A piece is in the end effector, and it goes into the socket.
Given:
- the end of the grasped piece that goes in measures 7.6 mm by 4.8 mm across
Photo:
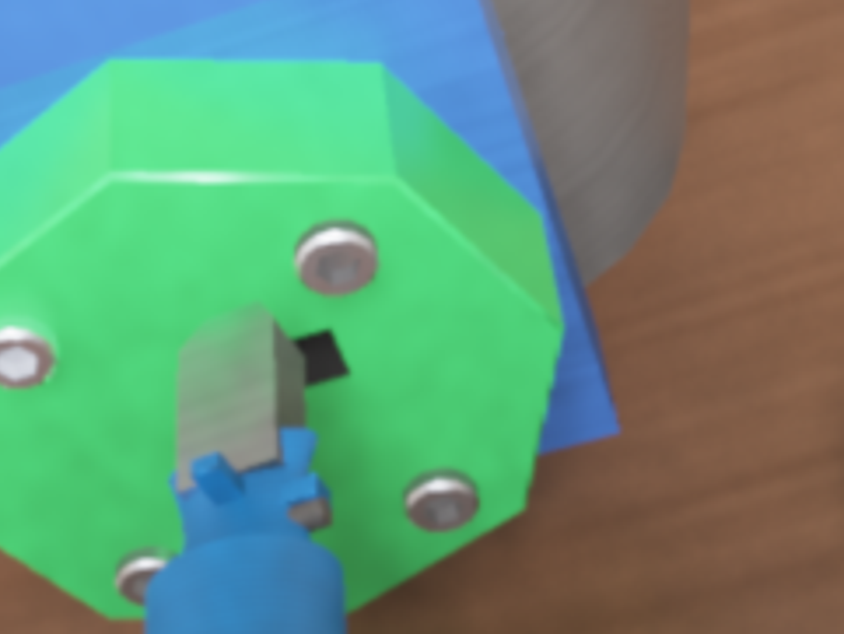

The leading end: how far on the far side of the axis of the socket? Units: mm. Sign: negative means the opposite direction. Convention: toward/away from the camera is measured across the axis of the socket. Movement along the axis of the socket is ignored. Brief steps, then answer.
Leading end at [240, 321], socket at [291, 365]
Gap along the axis ≈ 7.5 mm
Pushed straight in, it lands at [236, 254]
Its miss has a component of 115.3 px closer to the camera
Scale that way ≈ 9.73 px/mm
Offset = 115.3 / 9.73 = 11.8 mm
So: -11.8
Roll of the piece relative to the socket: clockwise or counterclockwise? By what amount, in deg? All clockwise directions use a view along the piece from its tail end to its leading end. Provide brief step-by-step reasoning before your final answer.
Across its leading end, its midline runs from [213, 331] to [267, 311]
Matched to the socket, that would run from [212, 328] to [269, 314]
So it's rolled about 9° counterclockwise
So: Counterclockwise, 9°
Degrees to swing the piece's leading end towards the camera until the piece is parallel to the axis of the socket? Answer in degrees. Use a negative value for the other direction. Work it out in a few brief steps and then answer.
Leading end at [240, 321]
20 mm back along its center line: [243, 540]
If it were straight, that would be at [251, 526]
The difference has a component of 14.0 px farther from the camera
At about 10.11 px/mm, that's 14.0 / 10.11 = 1.4 mm
Its tail end leans asin(1.4 / 20) = 4° that way, so its leading end points closer to the camera
So: -4
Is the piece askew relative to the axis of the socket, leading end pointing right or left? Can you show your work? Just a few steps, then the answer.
Leading end at [240, 321]
20 mm back along its center line: [243, 540]
If it were straight, that would be at [251, 526]
The difference has a component of 9.7 px left
At about 15.09 px/mm, that's 9.7 / 15.09 = 0.6 mm
Its tail end leans asin(0.6 / 20) = 2° that way, so its leading end points right
So: Right
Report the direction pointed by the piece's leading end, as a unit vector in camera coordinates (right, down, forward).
[0.01, -0.78, 0.62]
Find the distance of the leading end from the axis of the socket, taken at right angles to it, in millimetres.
12.4 mm
